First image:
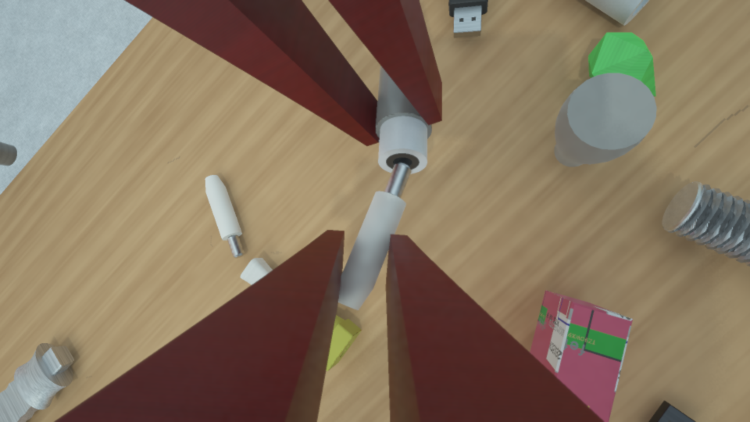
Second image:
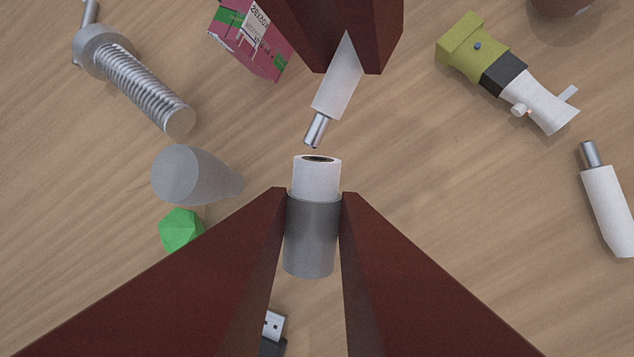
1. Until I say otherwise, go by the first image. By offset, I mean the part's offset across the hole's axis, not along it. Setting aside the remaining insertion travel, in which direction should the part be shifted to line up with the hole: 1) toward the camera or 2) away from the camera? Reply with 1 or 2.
2

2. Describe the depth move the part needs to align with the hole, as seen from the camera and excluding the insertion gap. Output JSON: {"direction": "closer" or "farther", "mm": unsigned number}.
{"direction": "farther", "mm": 5}

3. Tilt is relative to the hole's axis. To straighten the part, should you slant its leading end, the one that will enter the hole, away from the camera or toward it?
away

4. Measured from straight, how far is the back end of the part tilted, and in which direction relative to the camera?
9°, away from the camera

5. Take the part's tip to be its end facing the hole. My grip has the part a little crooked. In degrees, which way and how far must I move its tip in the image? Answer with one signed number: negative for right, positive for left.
19°
